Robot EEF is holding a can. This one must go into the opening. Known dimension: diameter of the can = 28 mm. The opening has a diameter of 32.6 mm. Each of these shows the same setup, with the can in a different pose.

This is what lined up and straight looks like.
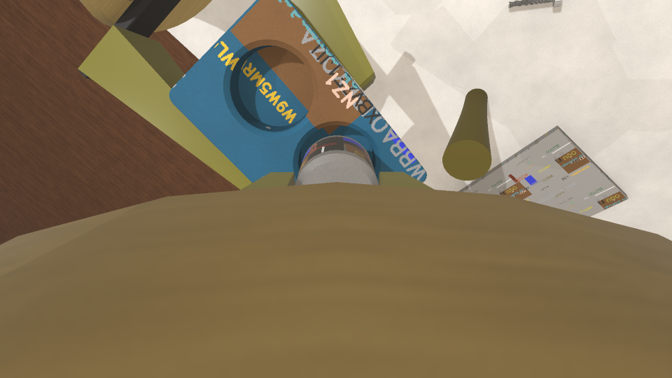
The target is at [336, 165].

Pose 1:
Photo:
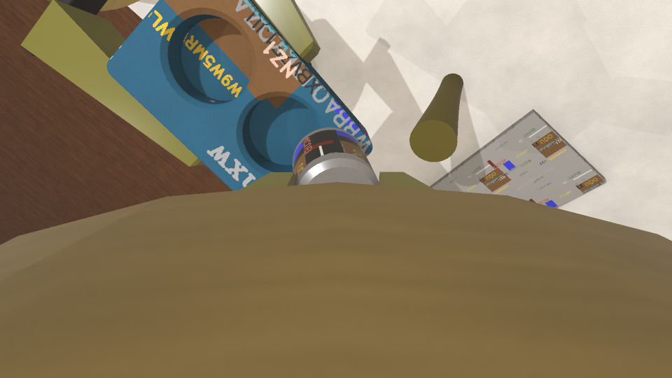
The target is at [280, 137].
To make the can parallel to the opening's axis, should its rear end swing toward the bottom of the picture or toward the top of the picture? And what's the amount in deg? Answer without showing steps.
10° up
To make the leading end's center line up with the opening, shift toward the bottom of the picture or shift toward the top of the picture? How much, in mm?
7 mm up
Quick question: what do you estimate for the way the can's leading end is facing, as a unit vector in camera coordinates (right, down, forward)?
[-0.14, -0.50, 0.85]

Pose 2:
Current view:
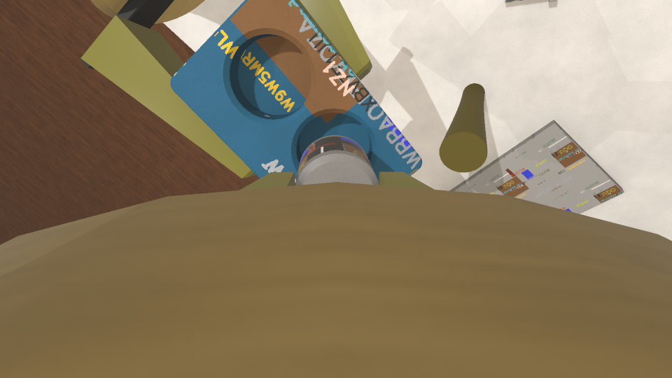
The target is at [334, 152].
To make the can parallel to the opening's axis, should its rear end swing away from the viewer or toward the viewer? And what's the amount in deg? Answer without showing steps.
0°
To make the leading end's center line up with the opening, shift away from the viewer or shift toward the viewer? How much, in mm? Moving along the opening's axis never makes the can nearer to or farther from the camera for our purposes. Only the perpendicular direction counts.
4 mm toward
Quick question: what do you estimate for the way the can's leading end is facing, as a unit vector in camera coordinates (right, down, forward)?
[-0.04, -0.36, 0.93]

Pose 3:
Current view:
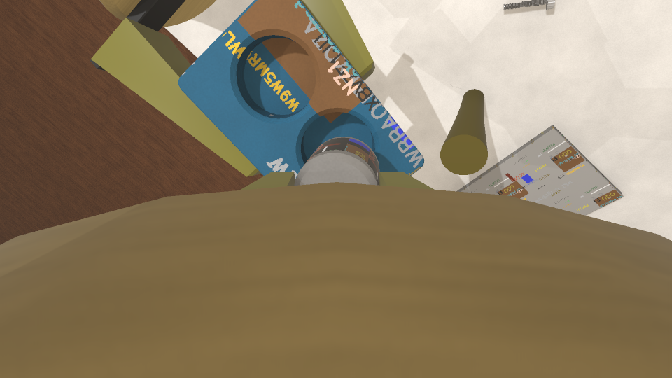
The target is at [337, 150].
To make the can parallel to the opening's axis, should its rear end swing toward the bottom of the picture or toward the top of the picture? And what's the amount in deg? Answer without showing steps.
0°
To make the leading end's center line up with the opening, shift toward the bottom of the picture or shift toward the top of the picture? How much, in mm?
5 mm up
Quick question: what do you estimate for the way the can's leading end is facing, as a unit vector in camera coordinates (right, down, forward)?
[0.13, -0.34, 0.93]

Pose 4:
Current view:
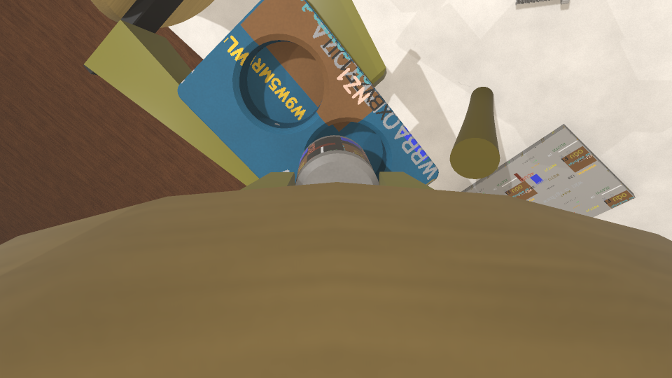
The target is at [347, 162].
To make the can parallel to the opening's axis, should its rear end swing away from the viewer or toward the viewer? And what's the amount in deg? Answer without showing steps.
0°
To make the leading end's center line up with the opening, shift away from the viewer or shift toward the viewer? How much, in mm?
2 mm toward
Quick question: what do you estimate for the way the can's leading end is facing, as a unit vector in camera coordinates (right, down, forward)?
[-0.05, -0.36, 0.93]

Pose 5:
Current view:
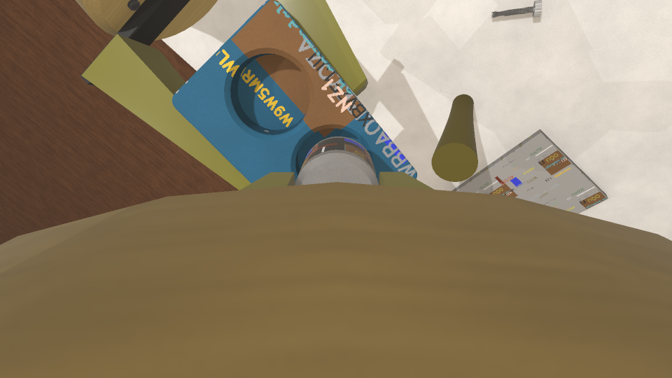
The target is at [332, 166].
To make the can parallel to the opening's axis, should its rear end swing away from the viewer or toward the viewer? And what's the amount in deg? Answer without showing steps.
0°
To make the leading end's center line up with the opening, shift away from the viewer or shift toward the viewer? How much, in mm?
2 mm away
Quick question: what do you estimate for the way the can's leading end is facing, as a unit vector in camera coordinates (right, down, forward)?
[0.03, -0.34, 0.94]

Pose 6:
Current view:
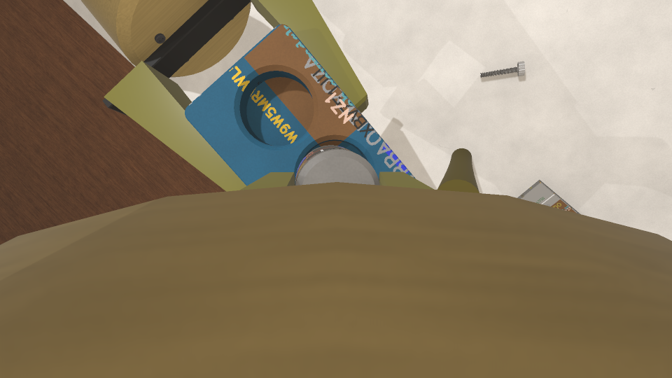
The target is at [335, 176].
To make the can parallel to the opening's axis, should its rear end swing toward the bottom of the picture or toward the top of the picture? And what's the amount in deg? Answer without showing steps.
4° up
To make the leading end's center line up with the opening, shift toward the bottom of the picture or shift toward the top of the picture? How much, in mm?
0 mm
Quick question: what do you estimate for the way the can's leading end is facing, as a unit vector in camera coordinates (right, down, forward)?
[-0.10, -0.18, 0.98]

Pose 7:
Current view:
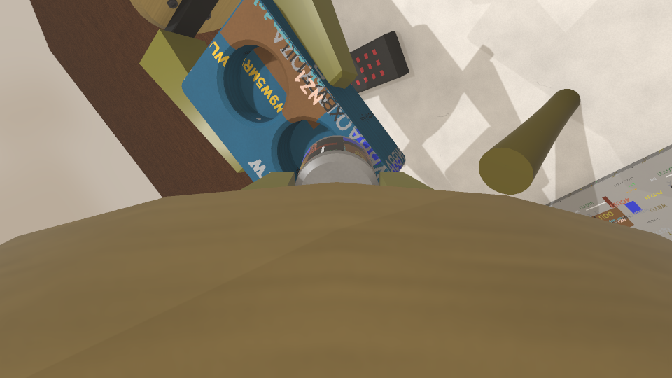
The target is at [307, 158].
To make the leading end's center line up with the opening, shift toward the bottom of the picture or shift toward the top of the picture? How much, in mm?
0 mm
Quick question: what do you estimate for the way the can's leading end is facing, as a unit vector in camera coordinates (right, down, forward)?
[0.00, -0.36, 0.93]
